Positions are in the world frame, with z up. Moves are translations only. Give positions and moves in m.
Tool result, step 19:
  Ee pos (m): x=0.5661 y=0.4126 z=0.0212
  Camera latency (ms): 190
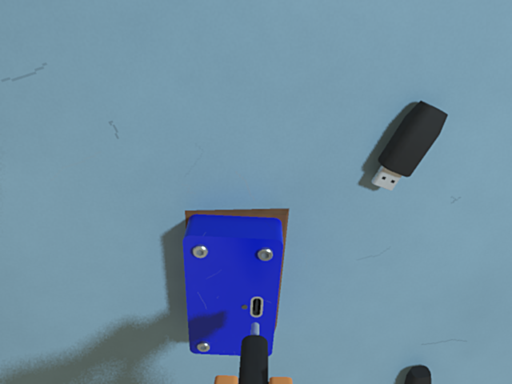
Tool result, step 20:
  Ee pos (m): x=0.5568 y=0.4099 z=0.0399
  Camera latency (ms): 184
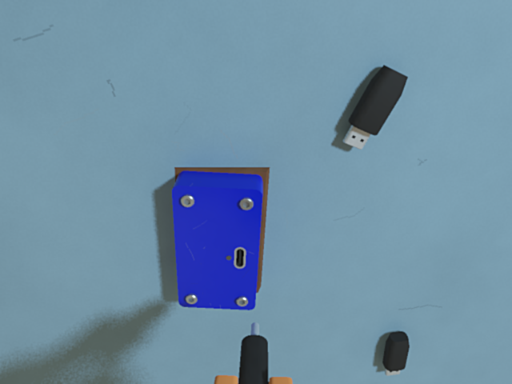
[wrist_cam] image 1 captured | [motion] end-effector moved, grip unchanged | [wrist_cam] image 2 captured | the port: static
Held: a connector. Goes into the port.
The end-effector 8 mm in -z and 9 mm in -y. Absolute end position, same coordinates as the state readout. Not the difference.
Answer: x=0.5568 y=0.4009 z=0.0319

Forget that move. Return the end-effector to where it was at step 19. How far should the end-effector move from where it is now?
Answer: x=0.0093 y=0.0027 z=-0.0187

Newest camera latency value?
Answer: 184 ms
